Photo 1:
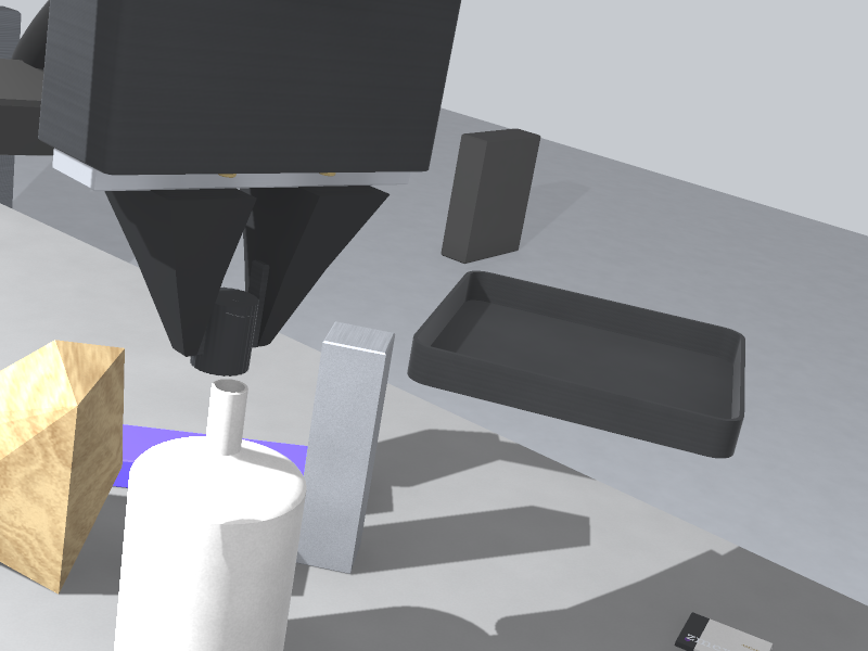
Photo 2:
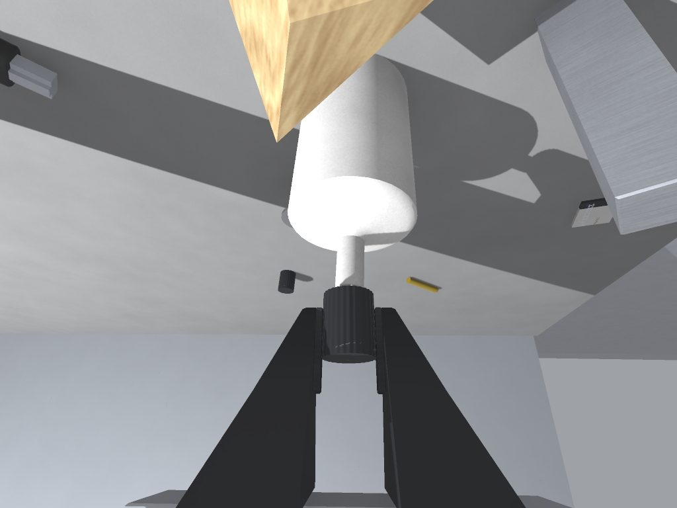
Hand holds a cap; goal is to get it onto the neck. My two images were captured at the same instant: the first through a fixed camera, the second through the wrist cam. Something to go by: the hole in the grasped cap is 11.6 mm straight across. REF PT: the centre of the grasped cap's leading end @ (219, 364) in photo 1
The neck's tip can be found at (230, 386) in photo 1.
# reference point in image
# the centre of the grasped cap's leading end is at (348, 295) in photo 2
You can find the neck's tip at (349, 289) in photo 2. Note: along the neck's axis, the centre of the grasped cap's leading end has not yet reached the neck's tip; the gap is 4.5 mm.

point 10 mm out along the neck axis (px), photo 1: (233, 354)
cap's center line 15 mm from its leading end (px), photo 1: (226, 316)
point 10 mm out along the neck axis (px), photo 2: (348, 316)
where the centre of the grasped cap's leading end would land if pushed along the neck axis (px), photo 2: (348, 283)
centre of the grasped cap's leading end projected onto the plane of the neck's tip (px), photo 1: (217, 378)
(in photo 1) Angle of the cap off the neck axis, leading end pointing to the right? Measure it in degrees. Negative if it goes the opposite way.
-1.7
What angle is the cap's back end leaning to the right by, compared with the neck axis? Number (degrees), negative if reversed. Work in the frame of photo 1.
+1.7
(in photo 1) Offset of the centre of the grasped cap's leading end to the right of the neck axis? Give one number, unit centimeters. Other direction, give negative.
-0.4
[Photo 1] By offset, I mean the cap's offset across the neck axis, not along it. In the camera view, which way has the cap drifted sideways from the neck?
To the left
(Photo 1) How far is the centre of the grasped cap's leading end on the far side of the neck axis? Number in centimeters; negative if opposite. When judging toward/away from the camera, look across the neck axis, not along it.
+0.4
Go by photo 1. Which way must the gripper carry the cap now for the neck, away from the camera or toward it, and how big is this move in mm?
Toward the camera, 4 mm.
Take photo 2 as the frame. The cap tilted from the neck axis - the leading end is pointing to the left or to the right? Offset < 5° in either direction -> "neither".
neither
